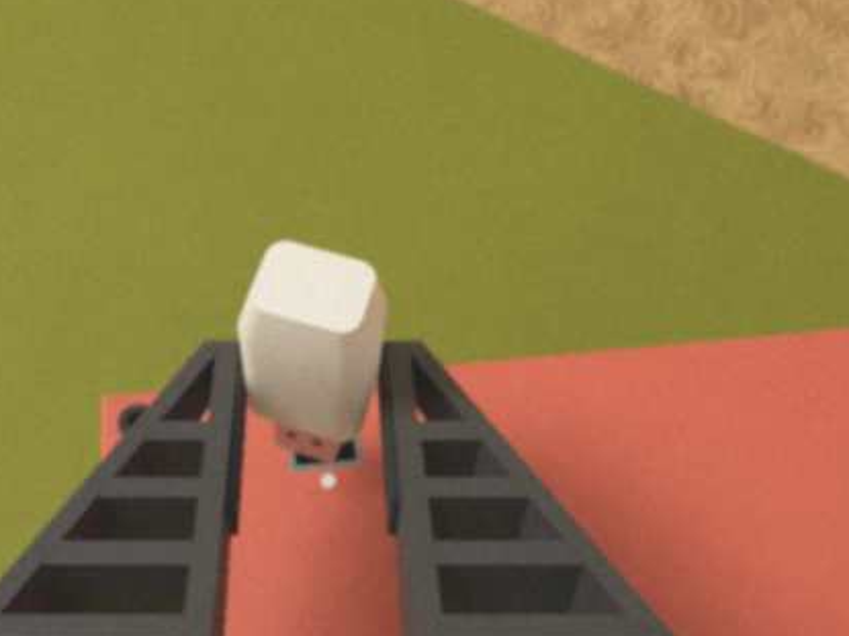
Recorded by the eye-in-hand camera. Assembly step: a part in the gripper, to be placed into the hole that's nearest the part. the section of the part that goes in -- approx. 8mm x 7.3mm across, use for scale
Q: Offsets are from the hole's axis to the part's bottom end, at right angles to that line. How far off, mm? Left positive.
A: 1.4 mm

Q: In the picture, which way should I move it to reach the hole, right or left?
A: right

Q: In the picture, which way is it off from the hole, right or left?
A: left

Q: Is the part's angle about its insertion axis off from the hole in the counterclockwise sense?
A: No.

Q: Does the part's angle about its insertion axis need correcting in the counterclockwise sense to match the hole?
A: Yes.

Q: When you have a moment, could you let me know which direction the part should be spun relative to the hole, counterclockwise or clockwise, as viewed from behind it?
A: Counterclockwise

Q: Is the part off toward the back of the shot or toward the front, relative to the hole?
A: Toward the front

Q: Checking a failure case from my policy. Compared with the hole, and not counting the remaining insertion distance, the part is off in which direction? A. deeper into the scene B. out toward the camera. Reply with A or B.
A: B

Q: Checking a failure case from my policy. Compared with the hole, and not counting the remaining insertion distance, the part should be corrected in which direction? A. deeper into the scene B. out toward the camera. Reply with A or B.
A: A
